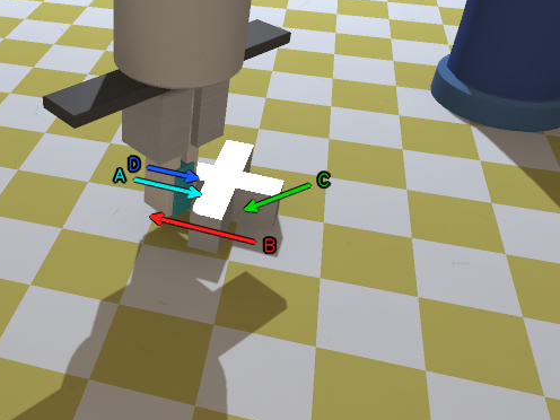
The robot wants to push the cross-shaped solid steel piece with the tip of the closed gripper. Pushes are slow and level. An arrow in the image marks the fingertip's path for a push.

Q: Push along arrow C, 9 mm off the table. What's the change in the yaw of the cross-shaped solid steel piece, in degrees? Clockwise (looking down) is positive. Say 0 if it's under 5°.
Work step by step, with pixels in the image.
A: The push goes from (309, 185) to (246, 209).
In the image, it goes mostly left.
The center of mass is at (222, 193).
The push's line passes below the center of mass.
Pushing left, below the center of mass, turns it clockwise.
Answer: 37
